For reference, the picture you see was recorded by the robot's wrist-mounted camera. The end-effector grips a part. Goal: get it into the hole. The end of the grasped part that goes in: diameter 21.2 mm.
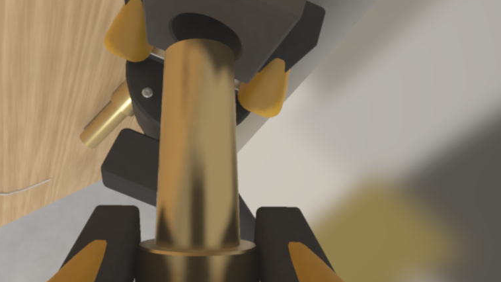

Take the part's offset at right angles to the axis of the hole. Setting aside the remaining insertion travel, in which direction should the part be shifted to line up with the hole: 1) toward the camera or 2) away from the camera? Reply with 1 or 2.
1
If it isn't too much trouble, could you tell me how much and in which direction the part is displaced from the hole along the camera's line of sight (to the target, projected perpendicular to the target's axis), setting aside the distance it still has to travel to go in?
2.4 mm away from the camera
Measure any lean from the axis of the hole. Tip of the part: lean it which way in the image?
Right
